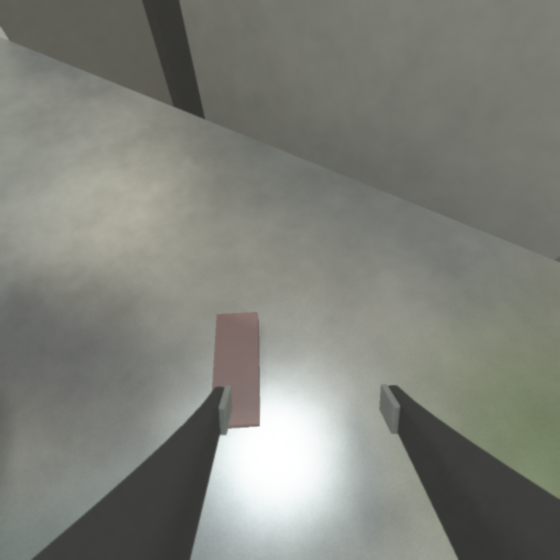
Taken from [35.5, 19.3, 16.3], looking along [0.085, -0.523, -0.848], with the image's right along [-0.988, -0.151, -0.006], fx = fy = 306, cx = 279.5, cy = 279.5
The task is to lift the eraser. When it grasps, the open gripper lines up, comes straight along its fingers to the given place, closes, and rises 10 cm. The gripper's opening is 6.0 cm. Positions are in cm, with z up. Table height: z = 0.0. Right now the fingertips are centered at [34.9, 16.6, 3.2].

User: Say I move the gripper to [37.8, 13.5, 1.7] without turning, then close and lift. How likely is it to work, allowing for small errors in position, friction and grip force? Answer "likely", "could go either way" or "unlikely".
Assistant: could go either way
